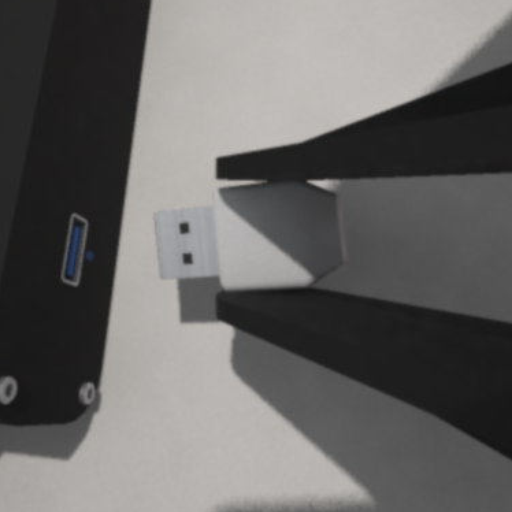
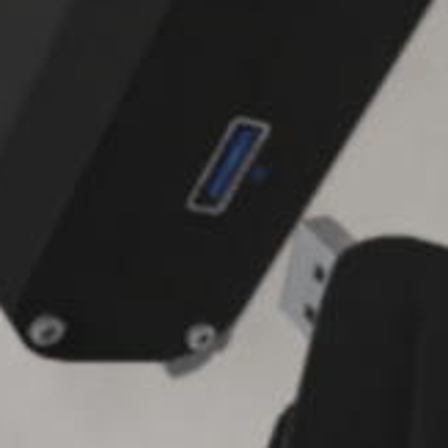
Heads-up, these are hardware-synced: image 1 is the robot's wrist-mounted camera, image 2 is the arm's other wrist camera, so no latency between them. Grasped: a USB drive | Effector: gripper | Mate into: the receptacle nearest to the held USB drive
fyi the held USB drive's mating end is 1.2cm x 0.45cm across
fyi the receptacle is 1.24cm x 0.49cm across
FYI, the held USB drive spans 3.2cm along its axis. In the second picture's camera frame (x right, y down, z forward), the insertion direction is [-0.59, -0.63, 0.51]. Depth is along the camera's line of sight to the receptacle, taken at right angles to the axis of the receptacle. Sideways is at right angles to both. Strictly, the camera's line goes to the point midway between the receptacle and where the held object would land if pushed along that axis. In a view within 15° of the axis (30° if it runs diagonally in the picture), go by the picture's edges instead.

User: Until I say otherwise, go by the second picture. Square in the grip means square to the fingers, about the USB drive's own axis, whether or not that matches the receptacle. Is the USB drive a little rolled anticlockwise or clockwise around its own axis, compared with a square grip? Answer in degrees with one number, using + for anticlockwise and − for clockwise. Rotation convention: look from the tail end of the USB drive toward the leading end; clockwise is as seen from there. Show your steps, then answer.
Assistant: Across its leading end, its midline runs from (286, 264) to (319, 257)
Square in the fingers, that would run from (286, 264) to (319, 257)
So it's rolled about 0°
Answer: 0
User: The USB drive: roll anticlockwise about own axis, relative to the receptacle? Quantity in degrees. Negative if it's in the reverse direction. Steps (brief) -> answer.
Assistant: Across its leading end, its midline runs from (286, 264) to (319, 257)
Matched to the receptacle, that would run from (288, 258) to (317, 263)
So it's rolled about 20° anticlockwise
Answer: +20
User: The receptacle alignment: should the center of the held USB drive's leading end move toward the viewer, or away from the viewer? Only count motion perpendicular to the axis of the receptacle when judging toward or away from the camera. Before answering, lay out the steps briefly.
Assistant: The second picture: leading end at (302, 261), receptacle at (228, 166)
The first picture: leading end at (161, 245), receptacle at (75, 249)
Let g be the gap along the axis, d the offset away from the second picture's camera, and s the offset to the right in the second picture
s ≈ -0.9 mm
In the second picture it looks 13.2 mm out along the axis: 0.75 g + 0.66 d = 13.2
In the first picture it looks -0.6 mm across the axis (down is positive): 0.67 d - 0.74 s = -0.6
Solving: g = 19.3 mm, d = -1.9 mm
Answer: Away
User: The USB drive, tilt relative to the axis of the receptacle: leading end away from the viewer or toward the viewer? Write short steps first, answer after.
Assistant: If it were straight, the USB drive would be seen about 55° from end-on
It's seen about 51° from end-on
Its tail end leans 55 - 51 = 4° toward the viewer, so its leading end points away from the viewer
Answer: Away
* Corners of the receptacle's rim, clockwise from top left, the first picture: (73, 215), (86, 222), (76, 283), (62, 278)
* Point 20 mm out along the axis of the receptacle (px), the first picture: (169, 248)
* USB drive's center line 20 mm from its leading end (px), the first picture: (269, 235)
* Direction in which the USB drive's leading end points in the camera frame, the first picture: [-0.94, 0.11, 0.33]
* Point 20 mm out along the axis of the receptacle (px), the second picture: (318, 266)
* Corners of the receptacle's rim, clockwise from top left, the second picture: (237, 120), (266, 128), (219, 210), (189, 205)
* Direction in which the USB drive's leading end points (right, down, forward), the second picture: [-0.60, -0.58, 0.56]
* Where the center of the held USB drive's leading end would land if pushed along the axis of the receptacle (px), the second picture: (215, 163)
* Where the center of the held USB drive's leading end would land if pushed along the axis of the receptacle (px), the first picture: (69, 246)
